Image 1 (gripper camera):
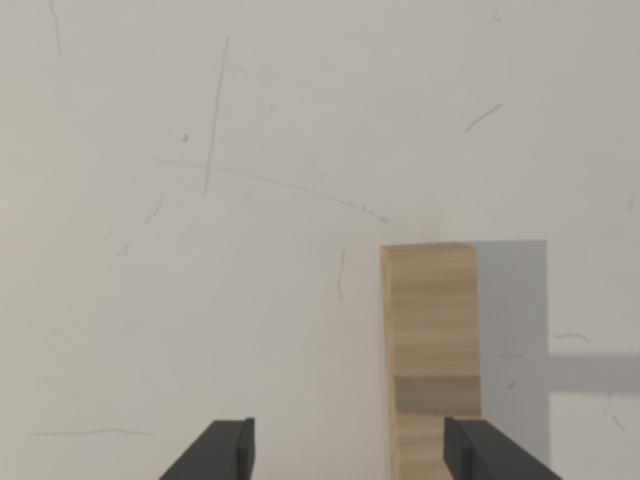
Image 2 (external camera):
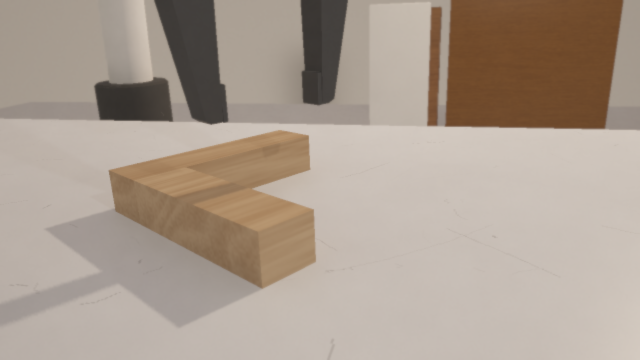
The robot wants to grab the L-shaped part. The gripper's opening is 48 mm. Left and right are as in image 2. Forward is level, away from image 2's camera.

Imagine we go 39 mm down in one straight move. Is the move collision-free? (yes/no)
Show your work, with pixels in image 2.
Path of the gripper's tip: (269, 111) to (274, 196)
Height above the table: 52 mm to 13 mm
After 30 mm, a finger hits the L-shaped part at (230, 194).
Answer: no
